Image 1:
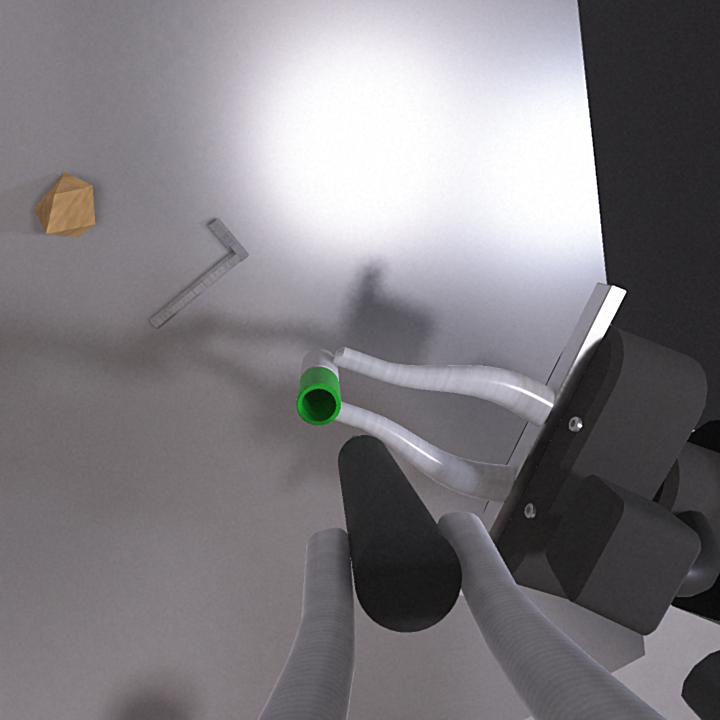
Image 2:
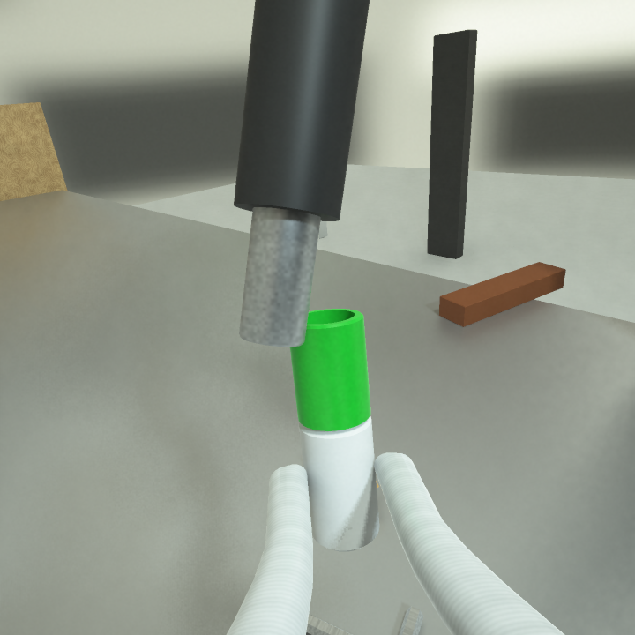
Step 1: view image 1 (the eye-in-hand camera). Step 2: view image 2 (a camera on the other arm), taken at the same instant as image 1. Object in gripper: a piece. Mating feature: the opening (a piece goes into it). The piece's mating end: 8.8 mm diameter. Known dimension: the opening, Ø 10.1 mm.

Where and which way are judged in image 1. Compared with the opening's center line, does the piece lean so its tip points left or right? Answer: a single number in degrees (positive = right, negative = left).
-1
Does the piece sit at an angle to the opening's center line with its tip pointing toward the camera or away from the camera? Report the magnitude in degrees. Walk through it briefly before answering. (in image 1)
Tip at (359, 448)
50 mm back along its center line: (377, 496)
If it were straight, that would be at (376, 555)
The difference has a component of 54.0 px toward the camera
At about 4.38 px/mm, that's 54.0 / 4.38 = 12.3 mm
Its back end leans asin(12.3 / 50) = 14° that way, so its tip points away from the camera
=> away, 14 degrees
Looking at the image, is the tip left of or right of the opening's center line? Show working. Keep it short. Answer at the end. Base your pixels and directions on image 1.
Tip at (359, 448), opening at (318, 405)
Gap along the axis ≈ 1.2 mm
Pushed straight in, it lands at (359, 447)
Its miss has a component of 37.0 px right
Scale that way ≈ 3.44 px/mm
Offset = 37.0 / 3.44 = 10.8 mm
=> right
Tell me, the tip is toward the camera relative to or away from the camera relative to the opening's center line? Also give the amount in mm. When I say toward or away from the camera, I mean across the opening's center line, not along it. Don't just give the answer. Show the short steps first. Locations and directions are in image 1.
Image 1: tip at (359, 448), opening at (318, 405)
Image 2: tip at (271, 339), opening at (324, 316)
Let g be the gap along the axis, d the offset away from image 1's camera, and s the offset to the right in image 1
s ≈ 10.8 mm
In image 1 it looks 12.6 mm out along the axis: 0.35 g + 0.93 d - 0.1 s = 12.6
In image 2 it looks -2.4 mm out along the axis: 0.98 g - 0.1 d - 0.19 s = -2.4
Solving: g = 1.1 mm, d = 14.3 mm
=> away, 14.3 mm
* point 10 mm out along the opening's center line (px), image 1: (318, 418)
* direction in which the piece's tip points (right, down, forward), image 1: [-0.06, -0.03, 1.00]
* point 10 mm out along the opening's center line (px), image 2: (319, 257)
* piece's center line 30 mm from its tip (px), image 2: (300, 106)
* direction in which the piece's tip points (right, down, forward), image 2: [-0.13, 0.98, 0.13]
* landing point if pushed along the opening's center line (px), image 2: (272, 348)
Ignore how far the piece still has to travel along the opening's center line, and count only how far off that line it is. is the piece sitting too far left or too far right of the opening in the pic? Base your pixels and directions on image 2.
too far left
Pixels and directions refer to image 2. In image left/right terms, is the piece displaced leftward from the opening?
Yes
